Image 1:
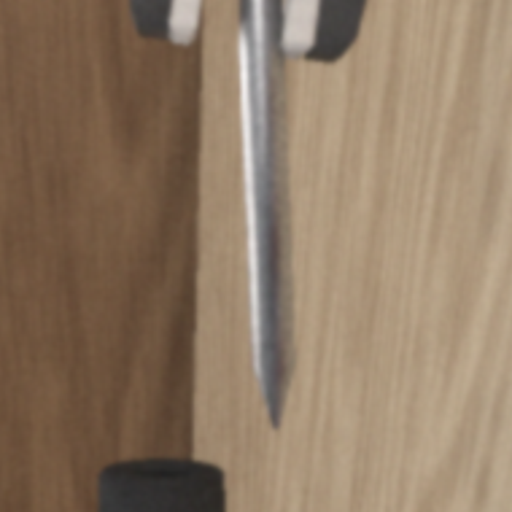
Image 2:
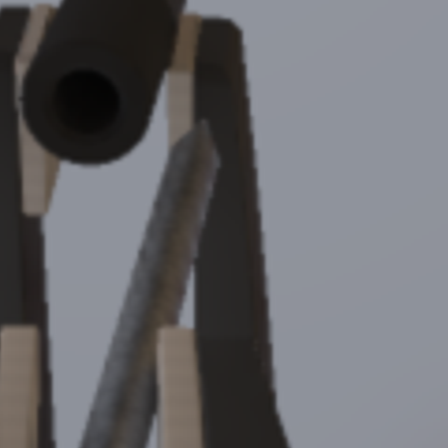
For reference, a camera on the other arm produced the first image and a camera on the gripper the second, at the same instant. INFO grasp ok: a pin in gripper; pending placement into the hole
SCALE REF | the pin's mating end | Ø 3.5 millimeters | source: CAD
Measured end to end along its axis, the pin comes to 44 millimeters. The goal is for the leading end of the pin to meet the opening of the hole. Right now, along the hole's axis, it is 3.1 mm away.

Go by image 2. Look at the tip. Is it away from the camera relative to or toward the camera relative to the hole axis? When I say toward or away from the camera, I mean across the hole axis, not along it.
toward
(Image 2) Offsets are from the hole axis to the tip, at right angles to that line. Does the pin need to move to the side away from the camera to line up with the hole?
Yes
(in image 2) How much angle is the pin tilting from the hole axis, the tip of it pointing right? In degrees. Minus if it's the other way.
1
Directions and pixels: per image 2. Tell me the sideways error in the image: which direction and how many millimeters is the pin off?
Right, 8.6 mm
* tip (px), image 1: (276, 428)
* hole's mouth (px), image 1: (162, 469)
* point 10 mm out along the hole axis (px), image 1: (162, 341)
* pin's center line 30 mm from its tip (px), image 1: (262, 52)
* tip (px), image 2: (203, 123)
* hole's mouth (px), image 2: (84, 104)
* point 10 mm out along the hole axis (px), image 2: (62, 160)
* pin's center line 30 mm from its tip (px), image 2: (133, 376)
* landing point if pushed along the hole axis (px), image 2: (207, 106)
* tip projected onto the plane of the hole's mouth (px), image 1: (276, 467)
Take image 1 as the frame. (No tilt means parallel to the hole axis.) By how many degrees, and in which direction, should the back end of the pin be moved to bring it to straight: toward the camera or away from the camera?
6°, away from the camera
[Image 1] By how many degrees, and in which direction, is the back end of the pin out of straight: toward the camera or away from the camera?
6°, toward the camera
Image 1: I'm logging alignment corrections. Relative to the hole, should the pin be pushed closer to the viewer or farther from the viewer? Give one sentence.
It should be pushed closer to the viewer.
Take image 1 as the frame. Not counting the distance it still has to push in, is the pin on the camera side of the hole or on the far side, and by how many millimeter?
On the far side, 0.9 mm.
